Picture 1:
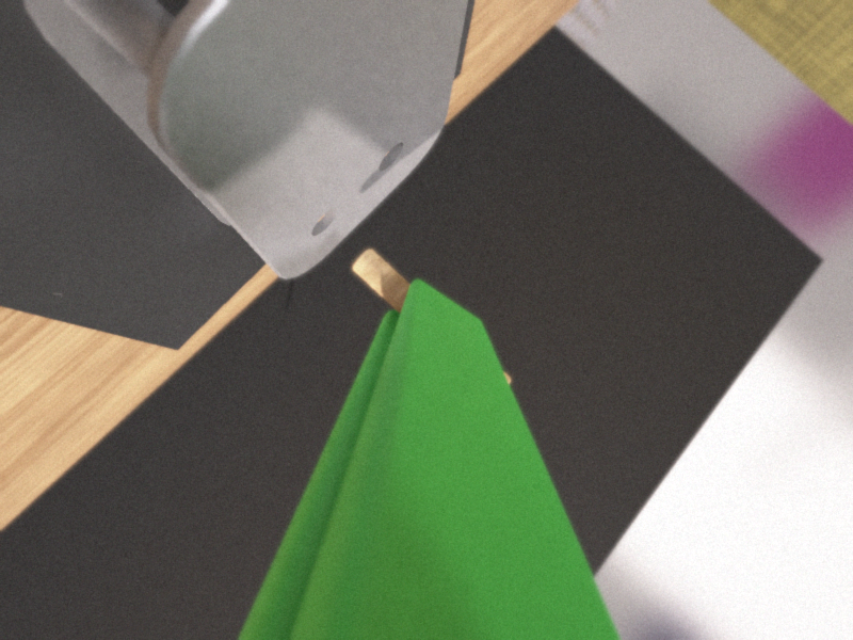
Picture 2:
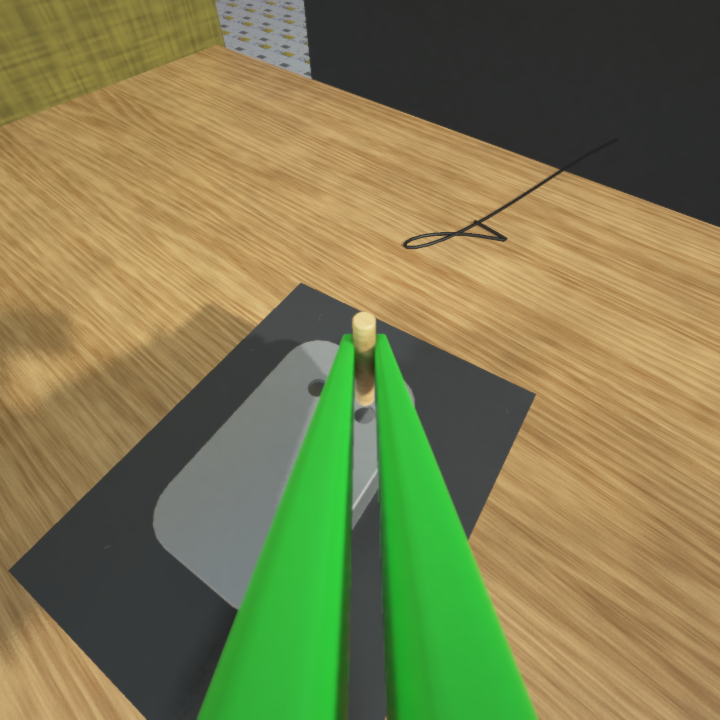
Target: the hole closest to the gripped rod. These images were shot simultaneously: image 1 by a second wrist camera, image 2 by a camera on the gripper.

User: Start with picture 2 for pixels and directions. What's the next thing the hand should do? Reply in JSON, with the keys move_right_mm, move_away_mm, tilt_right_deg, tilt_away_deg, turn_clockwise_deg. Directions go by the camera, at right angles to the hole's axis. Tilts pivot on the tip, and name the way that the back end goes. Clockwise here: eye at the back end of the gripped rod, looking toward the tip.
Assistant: {"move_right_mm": -0.3, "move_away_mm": 0.0, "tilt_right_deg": 0, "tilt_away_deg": 0, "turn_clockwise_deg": 0}
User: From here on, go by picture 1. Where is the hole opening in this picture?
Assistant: (325, 222)
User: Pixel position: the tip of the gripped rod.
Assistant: (361, 258)
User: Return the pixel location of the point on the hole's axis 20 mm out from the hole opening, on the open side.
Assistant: (414, 305)
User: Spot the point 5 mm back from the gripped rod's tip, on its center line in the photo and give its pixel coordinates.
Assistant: (383, 279)
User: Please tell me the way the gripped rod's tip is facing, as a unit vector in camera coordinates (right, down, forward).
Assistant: [-0.73, -0.68, 0.06]
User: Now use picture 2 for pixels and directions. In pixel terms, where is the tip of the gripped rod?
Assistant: (365, 398)
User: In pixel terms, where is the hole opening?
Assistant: (364, 414)
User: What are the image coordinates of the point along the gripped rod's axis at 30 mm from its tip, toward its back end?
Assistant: (364, 322)
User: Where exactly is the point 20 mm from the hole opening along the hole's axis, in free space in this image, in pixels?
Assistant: (363, 373)
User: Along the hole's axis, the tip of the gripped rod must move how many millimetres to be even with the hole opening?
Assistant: 8.4 mm
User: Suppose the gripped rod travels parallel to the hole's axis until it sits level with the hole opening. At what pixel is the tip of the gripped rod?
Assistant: (365, 414)
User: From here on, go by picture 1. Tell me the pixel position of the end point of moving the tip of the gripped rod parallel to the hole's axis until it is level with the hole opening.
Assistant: (324, 223)
